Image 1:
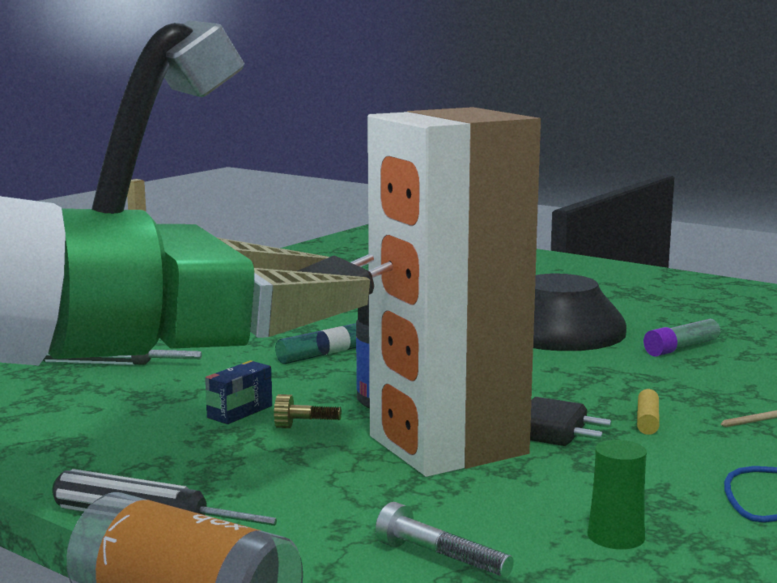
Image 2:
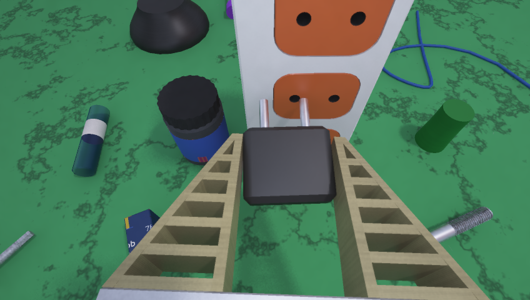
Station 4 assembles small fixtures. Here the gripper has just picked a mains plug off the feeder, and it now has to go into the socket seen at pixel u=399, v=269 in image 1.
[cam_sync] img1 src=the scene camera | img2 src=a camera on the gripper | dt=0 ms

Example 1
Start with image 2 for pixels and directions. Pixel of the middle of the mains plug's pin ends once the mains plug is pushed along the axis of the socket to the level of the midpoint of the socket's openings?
(283, 96)
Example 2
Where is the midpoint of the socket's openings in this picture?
(314, 98)
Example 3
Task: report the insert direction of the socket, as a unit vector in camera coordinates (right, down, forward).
[0.01, -0.85, 0.53]
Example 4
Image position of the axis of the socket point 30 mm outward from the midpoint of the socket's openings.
(320, 151)
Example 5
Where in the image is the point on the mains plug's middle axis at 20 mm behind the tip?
(285, 139)
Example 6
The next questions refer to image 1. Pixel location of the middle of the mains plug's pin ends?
(381, 261)
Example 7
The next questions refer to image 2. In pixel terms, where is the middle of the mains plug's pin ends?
(283, 99)
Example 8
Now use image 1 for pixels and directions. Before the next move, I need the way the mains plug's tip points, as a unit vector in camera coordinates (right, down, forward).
[0.83, -0.37, 0.42]
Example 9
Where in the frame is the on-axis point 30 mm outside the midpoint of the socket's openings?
(346, 276)
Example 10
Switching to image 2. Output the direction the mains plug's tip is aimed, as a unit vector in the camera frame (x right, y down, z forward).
[-0.03, -0.95, 0.30]
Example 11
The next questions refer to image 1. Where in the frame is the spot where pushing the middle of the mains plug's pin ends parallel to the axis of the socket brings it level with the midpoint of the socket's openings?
(385, 260)
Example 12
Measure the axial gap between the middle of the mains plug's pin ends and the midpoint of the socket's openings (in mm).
1.9
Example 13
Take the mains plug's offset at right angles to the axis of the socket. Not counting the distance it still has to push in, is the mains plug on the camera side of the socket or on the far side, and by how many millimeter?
On the far side, 14.1 mm.
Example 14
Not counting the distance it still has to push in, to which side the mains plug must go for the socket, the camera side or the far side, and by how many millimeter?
To the camera side, 14.1 mm.
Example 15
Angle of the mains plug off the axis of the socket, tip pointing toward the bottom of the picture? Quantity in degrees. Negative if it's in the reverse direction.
-15
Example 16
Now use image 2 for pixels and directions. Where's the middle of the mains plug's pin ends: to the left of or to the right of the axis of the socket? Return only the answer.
Left
